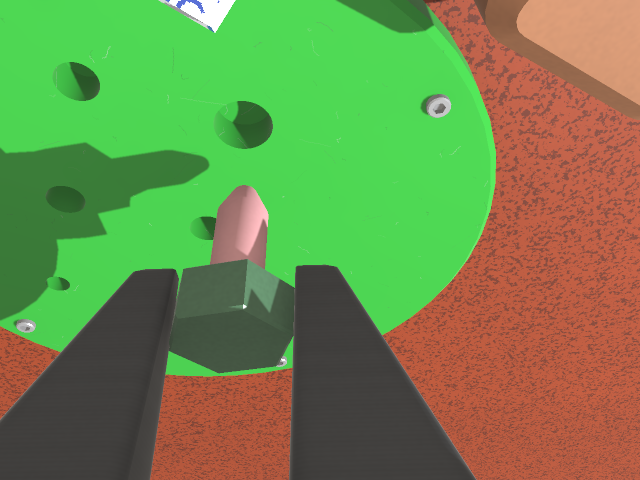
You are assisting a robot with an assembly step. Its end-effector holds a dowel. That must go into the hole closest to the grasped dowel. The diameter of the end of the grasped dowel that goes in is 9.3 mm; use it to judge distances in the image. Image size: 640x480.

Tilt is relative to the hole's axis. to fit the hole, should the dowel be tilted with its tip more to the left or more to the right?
left
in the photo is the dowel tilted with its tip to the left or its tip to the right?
right
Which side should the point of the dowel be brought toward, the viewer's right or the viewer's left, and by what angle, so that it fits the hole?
The viewer's left, 3°
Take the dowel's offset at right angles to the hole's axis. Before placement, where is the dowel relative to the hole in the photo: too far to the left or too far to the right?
It's too far to the right.
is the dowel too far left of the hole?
no
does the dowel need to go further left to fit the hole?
yes
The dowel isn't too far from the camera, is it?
Yes, it is.
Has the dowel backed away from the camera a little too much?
Yes
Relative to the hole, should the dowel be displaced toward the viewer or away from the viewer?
Toward the viewer
